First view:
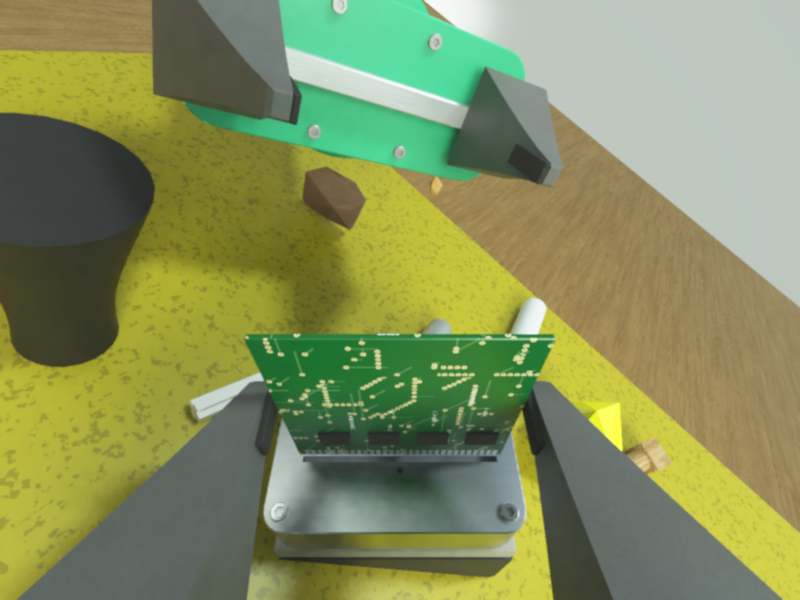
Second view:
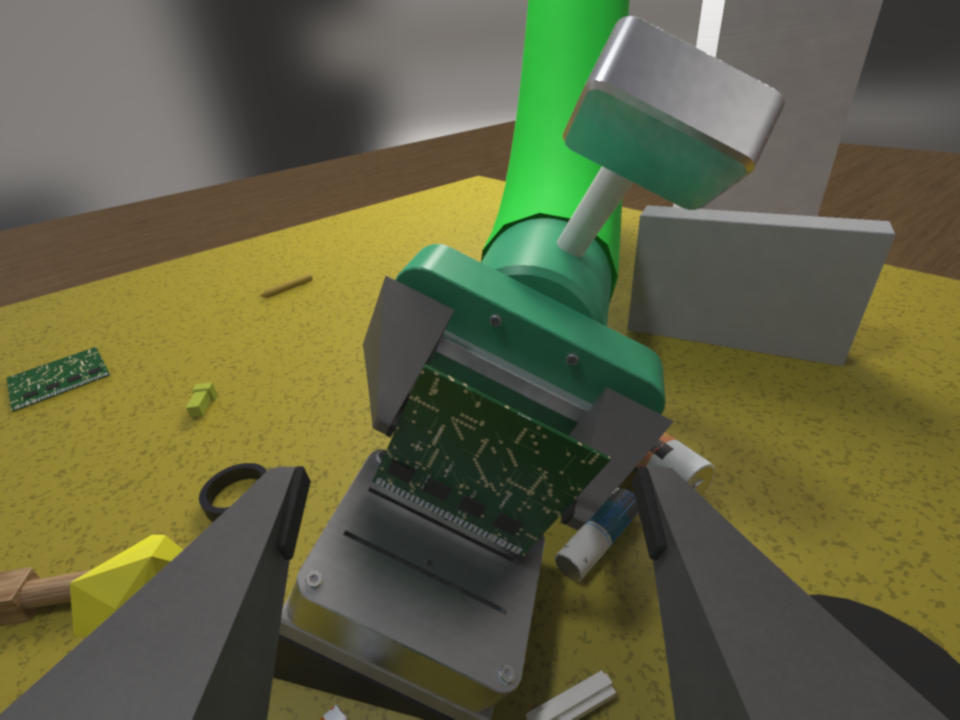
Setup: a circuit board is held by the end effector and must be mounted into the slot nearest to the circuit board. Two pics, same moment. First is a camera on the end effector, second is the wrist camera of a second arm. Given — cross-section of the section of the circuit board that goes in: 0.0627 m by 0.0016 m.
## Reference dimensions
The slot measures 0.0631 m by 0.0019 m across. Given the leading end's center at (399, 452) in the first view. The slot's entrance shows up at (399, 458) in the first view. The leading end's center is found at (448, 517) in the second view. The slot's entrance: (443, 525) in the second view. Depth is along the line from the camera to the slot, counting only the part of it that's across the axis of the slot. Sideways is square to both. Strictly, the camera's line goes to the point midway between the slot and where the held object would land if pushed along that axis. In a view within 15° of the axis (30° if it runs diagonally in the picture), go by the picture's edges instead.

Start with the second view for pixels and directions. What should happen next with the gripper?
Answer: It's lined up and straight, so guide it straight in.
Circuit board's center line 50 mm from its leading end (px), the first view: (399, 365)
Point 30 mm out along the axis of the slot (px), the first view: (399, 417)
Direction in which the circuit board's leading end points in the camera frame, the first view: [0.00, 0.66, 0.75]
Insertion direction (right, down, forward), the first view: [0.00, 0.66, 0.75]
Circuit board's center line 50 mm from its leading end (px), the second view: (502, 434)
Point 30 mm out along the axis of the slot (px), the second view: (472, 481)
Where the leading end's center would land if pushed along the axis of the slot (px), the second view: (443, 525)
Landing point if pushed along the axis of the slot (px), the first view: (399, 458)
